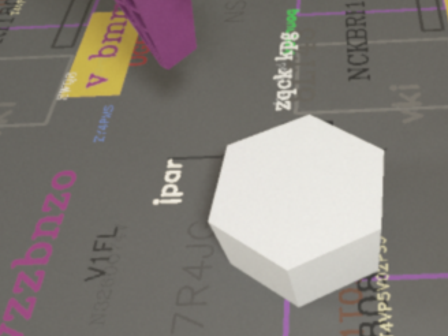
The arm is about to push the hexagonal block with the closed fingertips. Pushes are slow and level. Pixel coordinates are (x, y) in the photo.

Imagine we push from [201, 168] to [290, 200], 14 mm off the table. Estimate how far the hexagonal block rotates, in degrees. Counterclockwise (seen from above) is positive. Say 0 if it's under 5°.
-11
